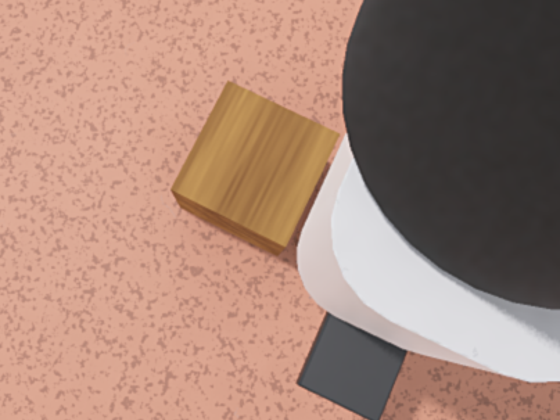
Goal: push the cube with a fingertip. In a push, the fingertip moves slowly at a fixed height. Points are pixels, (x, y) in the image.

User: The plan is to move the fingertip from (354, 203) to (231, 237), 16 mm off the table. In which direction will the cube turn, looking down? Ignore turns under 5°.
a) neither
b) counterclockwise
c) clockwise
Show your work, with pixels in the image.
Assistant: In the image, it goes mostly left.
The center of mass is at (254, 173).
The push's line passes below the center of mass.
Pushing left, below the center of mass, turns it clockwise.
Answer: c
